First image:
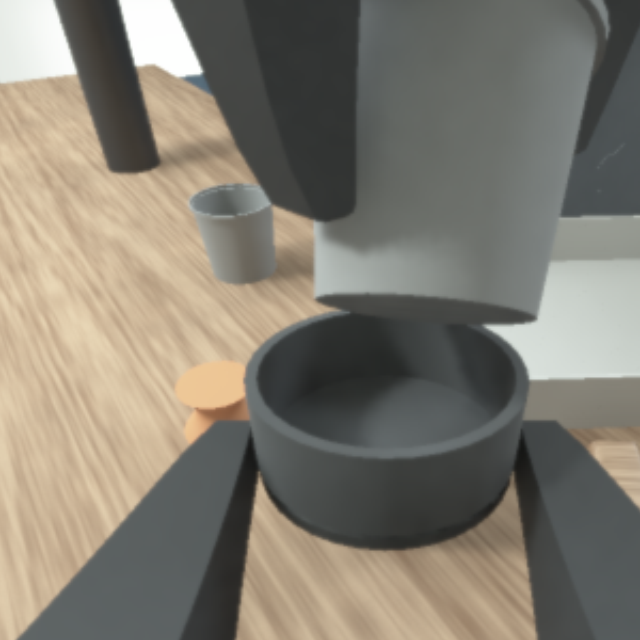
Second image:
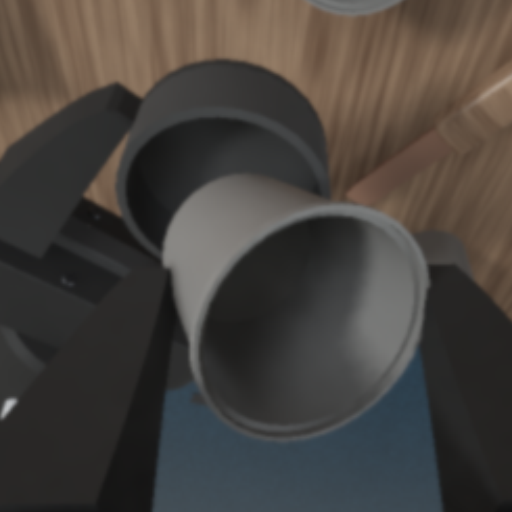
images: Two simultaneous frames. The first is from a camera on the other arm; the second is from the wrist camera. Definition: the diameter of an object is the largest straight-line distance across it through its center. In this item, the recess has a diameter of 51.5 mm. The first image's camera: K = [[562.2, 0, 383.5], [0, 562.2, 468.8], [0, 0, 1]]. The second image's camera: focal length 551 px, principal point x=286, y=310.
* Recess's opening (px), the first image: x=386, y=367
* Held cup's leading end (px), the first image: x=424, y=311
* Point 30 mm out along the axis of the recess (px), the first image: x=387, y=209
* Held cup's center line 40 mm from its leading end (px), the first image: x=449, y=73
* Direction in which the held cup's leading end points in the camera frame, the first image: [-0.09, 0.98, 0.17]
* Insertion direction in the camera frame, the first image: [0.00, 0.75, 0.66]
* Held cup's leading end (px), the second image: x=241, y=252
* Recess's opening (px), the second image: x=224, y=205
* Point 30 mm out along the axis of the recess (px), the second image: x=215, y=290
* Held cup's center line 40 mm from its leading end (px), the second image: x=310, y=322
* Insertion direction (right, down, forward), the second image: [0.00, -0.76, 0.64]
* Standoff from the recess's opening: 12.4 mm
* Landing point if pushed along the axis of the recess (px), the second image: x=244, y=220
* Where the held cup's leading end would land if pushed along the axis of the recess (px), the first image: x=421, y=369
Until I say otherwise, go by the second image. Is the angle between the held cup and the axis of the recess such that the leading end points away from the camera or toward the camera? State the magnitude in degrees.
Away, 25°
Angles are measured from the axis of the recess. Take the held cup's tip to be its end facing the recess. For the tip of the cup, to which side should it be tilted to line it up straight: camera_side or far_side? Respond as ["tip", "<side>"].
["tip", "camera_side"]
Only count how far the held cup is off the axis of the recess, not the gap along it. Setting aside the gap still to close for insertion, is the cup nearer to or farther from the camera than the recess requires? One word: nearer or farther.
farther
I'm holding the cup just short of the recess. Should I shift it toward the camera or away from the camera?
I should shift it toward the camera.
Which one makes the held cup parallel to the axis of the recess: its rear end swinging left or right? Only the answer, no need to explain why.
Left
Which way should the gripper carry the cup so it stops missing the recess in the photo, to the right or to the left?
It should carry it to the left.
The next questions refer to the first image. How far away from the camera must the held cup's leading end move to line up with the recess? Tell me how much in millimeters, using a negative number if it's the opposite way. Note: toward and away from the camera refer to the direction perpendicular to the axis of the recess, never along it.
+0.5
